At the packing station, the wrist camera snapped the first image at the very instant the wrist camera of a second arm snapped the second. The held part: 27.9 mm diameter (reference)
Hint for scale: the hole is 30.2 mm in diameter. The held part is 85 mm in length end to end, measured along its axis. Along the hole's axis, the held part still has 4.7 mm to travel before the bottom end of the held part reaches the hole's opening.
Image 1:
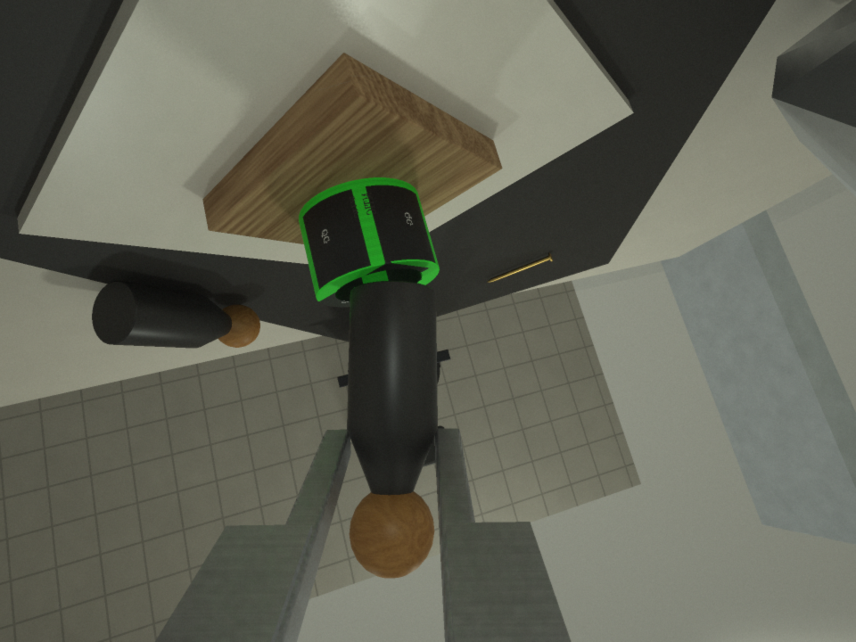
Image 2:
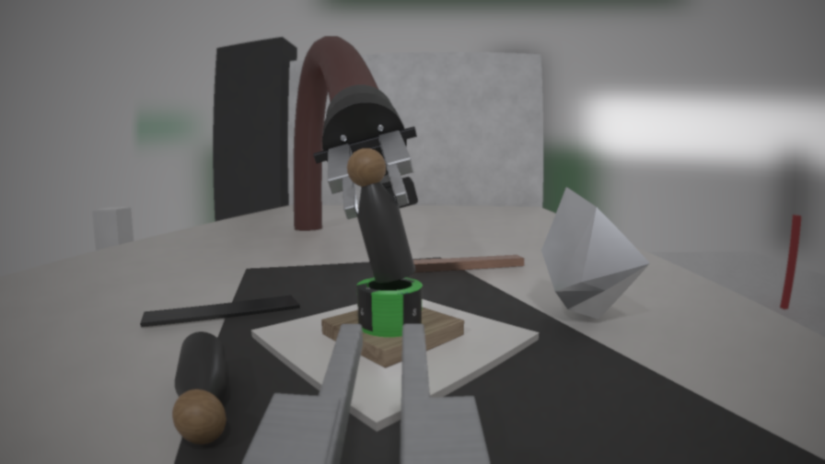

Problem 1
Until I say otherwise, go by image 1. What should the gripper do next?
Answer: Tilt the held part's back end 14 deg right, pivoting on its leading end. Move the held part 4.0 mm left and 5.0 mm away from the camera. Then guide it straight in.
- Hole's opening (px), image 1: (379,286)
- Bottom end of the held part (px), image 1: (393,292)
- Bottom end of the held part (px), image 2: (395,275)
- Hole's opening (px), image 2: (389,284)
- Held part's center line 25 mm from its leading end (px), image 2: (385,239)
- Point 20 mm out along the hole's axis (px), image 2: (389,254)
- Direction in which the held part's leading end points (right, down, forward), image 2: [0.25, 0.96, 0.15]
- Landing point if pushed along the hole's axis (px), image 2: (395,282)
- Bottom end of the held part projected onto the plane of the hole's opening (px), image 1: (389,279)

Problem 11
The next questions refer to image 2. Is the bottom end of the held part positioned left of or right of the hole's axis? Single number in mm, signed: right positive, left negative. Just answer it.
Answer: 4.0

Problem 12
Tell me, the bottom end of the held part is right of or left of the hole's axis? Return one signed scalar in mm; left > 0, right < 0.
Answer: -4.0
